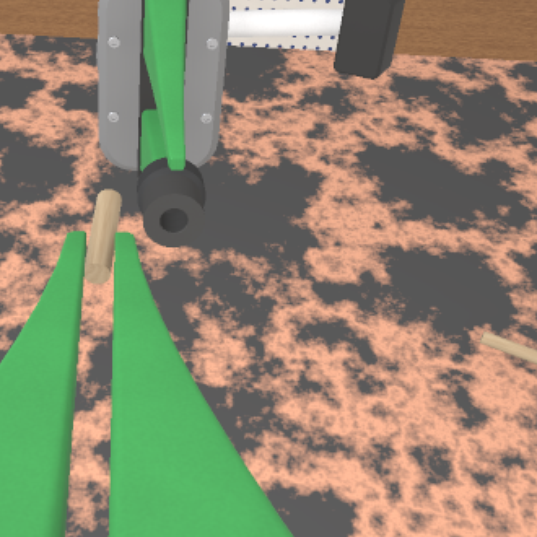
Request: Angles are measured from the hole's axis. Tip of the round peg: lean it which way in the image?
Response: Left
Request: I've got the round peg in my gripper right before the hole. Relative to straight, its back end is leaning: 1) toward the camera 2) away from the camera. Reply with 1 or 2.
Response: 2
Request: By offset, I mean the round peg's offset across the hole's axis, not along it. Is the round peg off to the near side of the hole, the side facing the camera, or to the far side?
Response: near
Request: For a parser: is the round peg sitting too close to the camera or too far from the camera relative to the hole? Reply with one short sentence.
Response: It is too close to the camera.
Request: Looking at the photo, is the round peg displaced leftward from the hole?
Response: Yes
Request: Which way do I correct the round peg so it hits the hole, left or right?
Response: right
